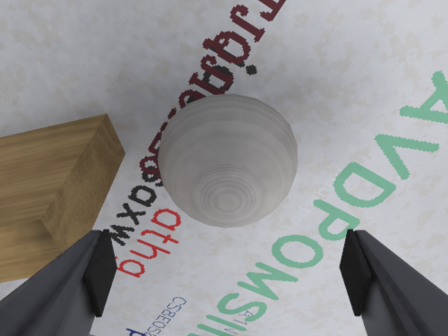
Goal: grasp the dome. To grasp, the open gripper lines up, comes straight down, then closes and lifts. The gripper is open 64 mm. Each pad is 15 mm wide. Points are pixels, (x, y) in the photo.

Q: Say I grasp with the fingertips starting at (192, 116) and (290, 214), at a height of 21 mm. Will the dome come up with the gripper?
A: No
